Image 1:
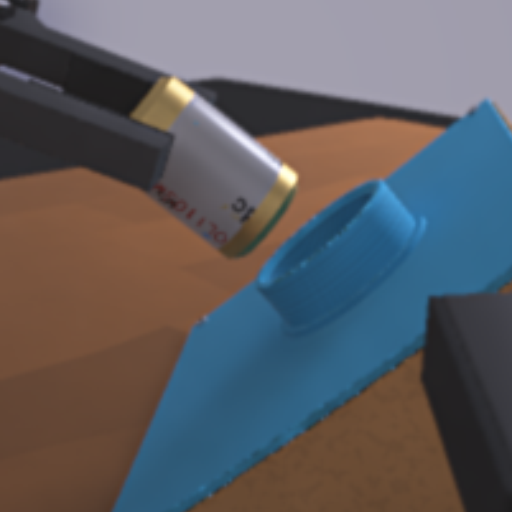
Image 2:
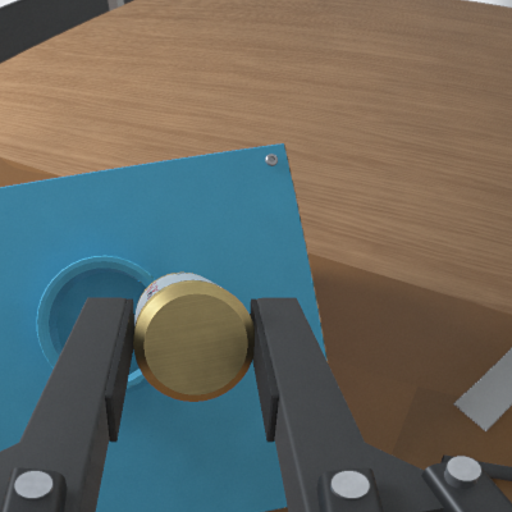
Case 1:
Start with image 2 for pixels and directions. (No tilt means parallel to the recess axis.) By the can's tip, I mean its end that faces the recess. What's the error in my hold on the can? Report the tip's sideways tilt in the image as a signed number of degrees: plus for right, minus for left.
-5.2°
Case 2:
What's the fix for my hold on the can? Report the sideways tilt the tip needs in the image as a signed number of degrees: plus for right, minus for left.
5.2°
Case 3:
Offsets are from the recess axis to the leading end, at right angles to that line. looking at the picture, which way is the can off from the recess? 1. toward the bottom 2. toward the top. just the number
2
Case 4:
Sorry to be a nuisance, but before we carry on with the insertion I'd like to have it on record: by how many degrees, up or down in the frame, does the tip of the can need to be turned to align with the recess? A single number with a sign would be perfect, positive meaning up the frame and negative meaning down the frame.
-10.2°
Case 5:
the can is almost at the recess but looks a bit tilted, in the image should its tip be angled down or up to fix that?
its tip should be angled down.
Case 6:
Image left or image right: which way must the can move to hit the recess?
Image left
